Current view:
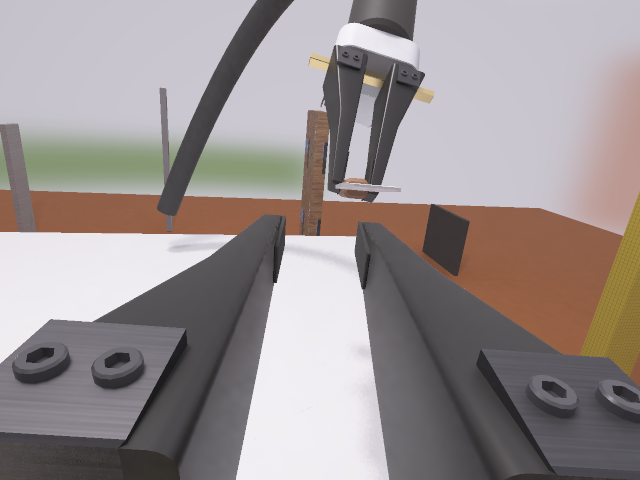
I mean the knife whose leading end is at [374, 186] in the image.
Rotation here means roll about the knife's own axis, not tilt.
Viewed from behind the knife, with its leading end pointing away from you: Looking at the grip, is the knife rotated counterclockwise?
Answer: No

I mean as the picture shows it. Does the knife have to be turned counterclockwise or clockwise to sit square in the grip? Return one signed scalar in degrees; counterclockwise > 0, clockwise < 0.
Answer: -10

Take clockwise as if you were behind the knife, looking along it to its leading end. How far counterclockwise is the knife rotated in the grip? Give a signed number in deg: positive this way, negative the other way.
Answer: -10
